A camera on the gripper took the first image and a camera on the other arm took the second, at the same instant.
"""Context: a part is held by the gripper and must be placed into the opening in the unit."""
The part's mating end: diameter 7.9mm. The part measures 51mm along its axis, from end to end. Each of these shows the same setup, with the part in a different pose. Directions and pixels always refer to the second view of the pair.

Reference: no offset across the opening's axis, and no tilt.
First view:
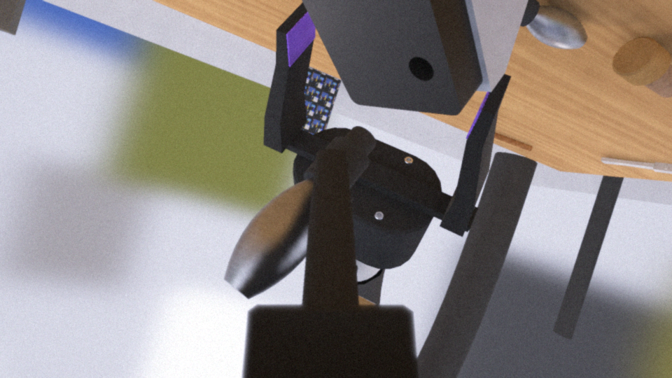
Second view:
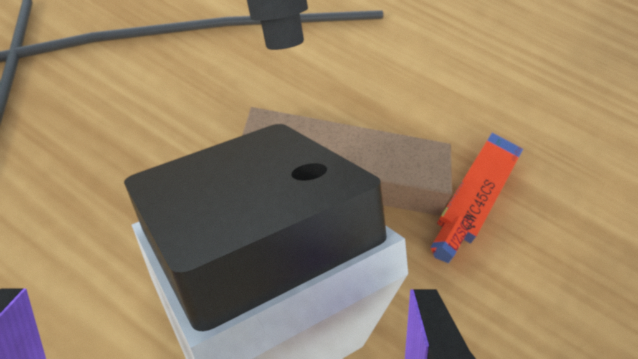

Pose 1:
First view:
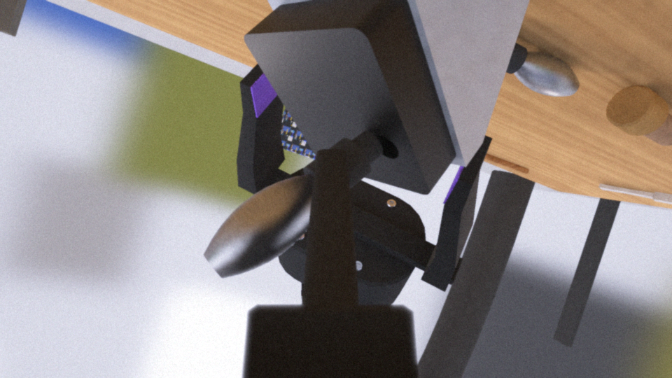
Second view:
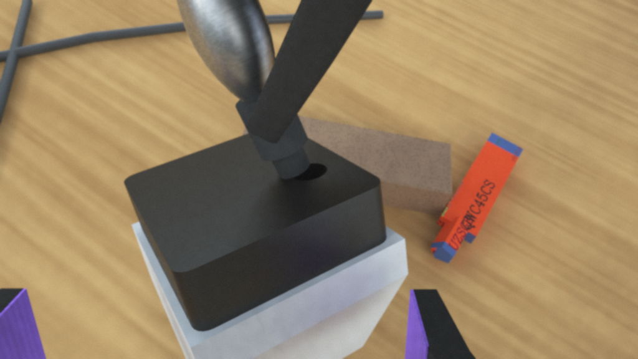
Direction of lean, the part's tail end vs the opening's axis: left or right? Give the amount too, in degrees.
12.3° left
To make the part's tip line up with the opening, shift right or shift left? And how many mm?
3.2 mm right
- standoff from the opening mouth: 1.0 mm

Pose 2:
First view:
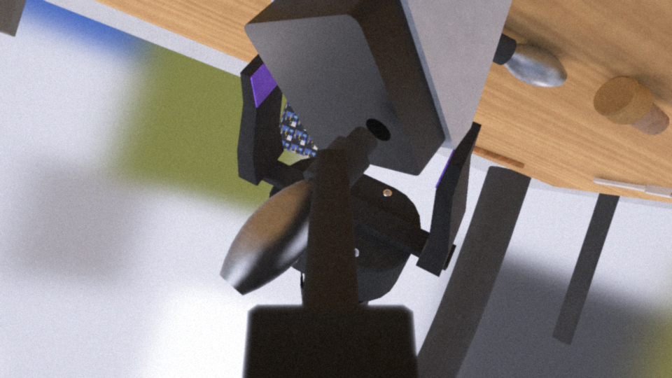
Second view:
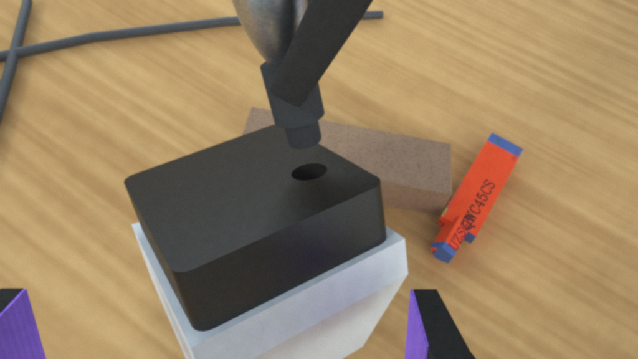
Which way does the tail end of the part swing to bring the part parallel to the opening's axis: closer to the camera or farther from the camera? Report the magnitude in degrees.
1.2° farther
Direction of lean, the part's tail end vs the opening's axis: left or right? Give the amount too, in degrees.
2.6° left
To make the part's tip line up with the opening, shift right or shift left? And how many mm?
0.4 mm left
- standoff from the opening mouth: 6.1 mm
